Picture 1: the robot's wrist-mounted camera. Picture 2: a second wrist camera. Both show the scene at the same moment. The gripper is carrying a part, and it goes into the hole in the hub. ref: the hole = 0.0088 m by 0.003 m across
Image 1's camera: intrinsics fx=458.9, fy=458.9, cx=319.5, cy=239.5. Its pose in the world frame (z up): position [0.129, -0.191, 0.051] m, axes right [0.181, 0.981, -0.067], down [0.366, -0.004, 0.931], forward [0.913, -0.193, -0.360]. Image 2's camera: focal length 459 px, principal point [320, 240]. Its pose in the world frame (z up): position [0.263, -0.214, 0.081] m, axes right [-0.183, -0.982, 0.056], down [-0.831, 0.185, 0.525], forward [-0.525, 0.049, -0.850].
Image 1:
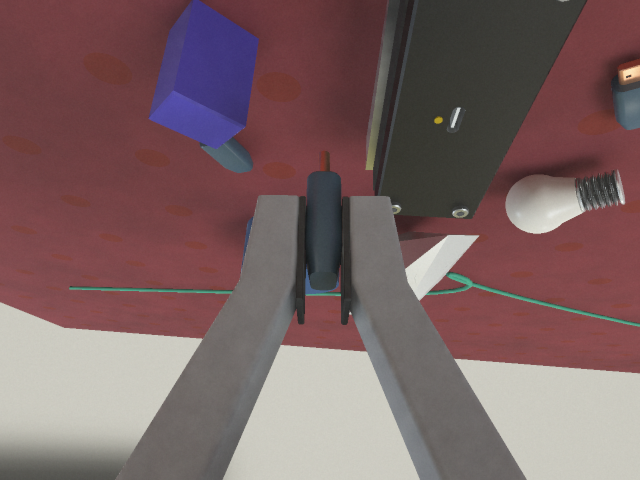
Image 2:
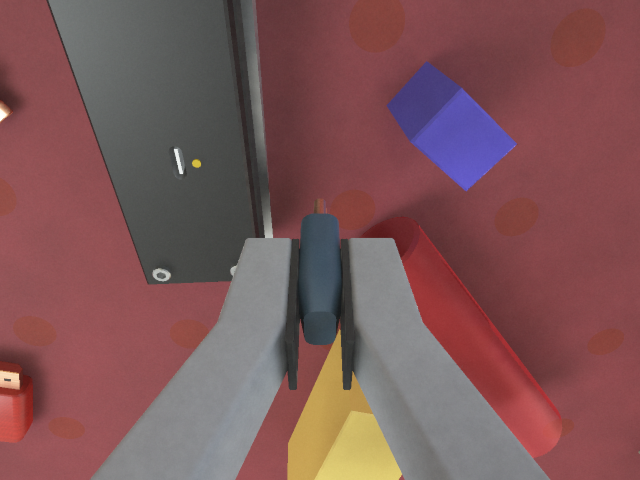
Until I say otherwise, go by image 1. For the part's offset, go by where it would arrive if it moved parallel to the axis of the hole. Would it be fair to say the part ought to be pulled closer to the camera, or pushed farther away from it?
pushed

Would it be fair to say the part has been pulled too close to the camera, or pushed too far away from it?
pulled
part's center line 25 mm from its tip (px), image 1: [323, 259]
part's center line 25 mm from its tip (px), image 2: [319, 306]
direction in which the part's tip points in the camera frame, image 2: [0.00, -0.66, 0.76]
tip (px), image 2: [319, 214]
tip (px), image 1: [324, 162]
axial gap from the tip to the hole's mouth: 0.0177 m
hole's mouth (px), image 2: [177, 163]
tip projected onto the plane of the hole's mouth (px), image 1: [328, 106]
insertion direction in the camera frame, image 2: [-0.06, -0.66, 0.75]
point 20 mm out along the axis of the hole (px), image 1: [463, 184]
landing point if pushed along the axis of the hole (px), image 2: [315, 168]
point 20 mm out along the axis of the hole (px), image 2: [160, 217]
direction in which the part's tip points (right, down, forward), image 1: [0.01, -0.86, 0.51]
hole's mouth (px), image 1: [455, 120]

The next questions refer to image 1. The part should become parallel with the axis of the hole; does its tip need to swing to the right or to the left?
right

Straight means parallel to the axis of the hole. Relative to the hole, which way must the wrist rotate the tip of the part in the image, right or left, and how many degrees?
Right, 3 degrees
